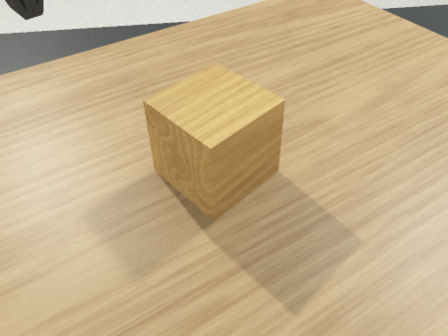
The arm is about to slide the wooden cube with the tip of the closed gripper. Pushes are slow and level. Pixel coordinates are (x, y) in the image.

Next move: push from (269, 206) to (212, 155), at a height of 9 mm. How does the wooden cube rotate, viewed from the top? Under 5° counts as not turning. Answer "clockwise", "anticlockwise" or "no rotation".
no rotation
